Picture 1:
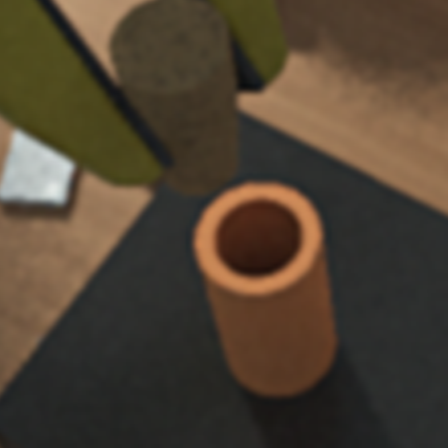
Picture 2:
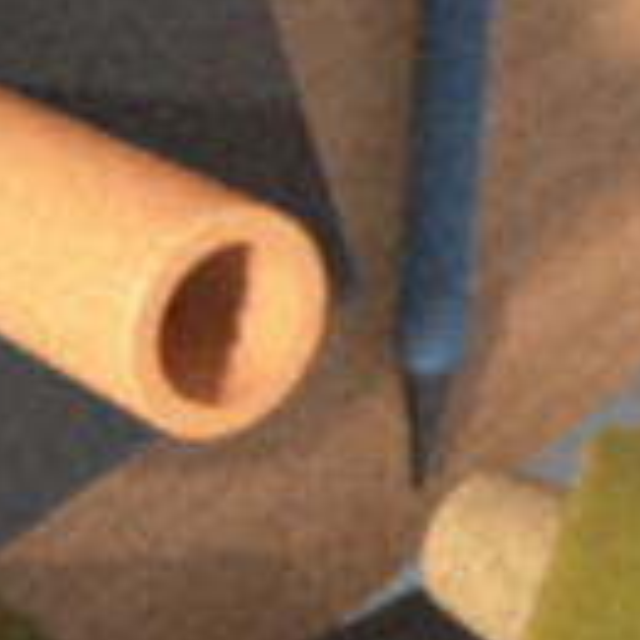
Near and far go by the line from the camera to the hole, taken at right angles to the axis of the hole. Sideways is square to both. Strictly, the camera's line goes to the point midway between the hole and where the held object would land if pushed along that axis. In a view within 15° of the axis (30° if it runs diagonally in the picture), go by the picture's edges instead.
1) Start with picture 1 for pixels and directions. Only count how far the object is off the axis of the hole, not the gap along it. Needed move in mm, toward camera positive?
-2.5 mm
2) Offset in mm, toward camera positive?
2.5 mm
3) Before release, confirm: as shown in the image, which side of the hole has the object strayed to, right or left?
Left
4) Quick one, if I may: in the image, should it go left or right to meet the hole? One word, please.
right
